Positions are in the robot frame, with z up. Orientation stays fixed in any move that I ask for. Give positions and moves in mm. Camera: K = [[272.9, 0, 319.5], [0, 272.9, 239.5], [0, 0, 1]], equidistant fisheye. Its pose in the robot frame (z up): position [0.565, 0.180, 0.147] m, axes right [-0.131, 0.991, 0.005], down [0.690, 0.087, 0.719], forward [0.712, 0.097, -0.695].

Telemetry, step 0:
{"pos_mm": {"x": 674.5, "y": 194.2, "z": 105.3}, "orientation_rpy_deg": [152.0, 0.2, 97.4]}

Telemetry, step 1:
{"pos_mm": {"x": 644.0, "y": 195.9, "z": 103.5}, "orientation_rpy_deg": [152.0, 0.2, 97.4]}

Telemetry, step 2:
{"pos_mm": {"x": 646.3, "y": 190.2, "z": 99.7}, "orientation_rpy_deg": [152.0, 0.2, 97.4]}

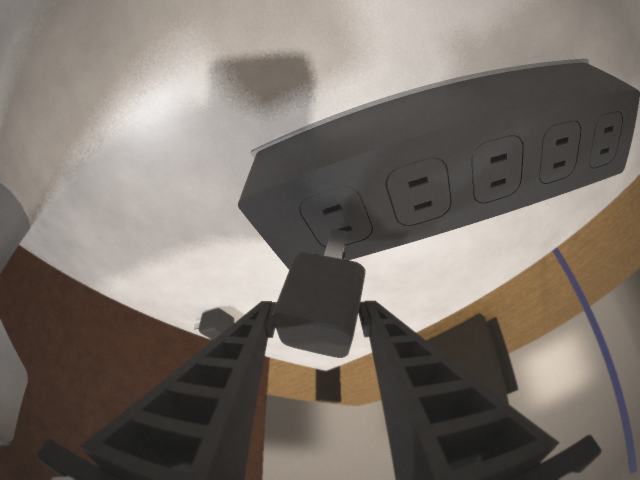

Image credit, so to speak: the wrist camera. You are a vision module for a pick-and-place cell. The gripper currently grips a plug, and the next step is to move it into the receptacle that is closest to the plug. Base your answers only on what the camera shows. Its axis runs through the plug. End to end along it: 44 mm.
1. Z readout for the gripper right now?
99.7

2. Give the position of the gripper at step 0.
{"x": 674.5, "y": 194.2, "z": 105.3}

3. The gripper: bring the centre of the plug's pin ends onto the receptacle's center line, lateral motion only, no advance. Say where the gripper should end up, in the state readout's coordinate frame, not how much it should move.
{"x": 642.0, "y": 189.2, "z": 99.7}
